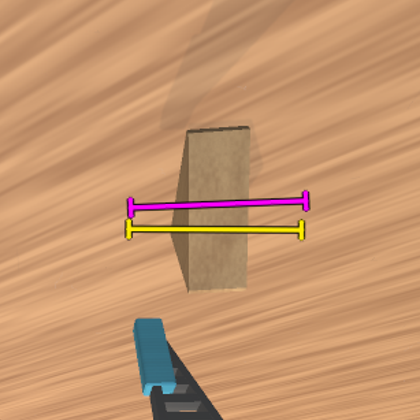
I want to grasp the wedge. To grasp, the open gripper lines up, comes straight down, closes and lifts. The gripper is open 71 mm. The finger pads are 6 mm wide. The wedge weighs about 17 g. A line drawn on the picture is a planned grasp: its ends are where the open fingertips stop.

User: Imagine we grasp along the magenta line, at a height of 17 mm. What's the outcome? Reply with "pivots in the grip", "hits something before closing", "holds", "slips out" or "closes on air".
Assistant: holds
